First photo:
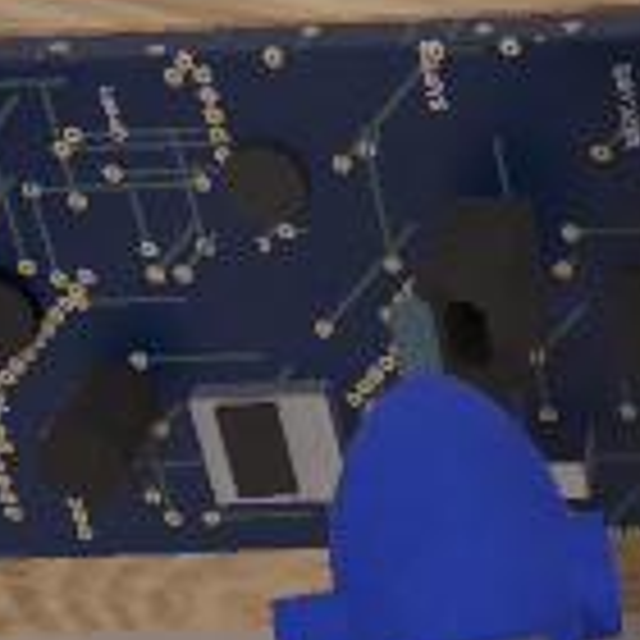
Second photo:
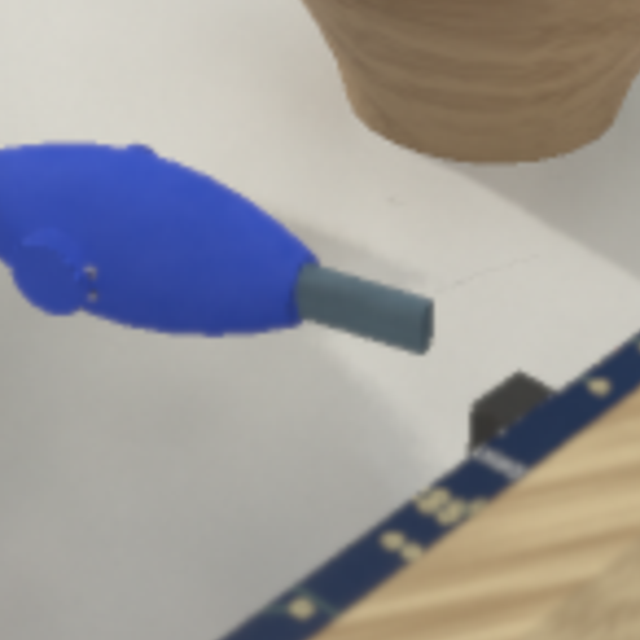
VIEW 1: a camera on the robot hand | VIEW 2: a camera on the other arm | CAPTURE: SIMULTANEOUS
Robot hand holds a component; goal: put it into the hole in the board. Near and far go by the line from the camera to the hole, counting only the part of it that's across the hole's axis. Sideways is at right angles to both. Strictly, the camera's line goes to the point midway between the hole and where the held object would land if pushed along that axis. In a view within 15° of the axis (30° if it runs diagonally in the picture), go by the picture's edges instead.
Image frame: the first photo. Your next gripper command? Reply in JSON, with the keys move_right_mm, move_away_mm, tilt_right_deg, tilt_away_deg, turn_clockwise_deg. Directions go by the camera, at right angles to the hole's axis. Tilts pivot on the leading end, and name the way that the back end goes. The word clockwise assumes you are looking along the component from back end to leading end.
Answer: {"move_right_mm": 3.3, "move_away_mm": 3.9, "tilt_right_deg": -14, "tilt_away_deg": 7, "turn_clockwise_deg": -3}
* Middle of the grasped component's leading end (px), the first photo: [413, 331]
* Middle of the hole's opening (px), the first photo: [467, 336]
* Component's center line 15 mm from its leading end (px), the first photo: [436, 459]
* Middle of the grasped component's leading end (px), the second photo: [427, 327]
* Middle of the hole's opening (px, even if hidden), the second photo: [492, 429]
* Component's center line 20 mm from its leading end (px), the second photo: [196, 257]
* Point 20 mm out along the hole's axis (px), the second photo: [296, 321]
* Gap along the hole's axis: 7.6 mm
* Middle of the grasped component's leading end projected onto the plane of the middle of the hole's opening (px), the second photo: [506, 369]
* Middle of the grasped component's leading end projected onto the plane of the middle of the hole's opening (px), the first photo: [436, 269]
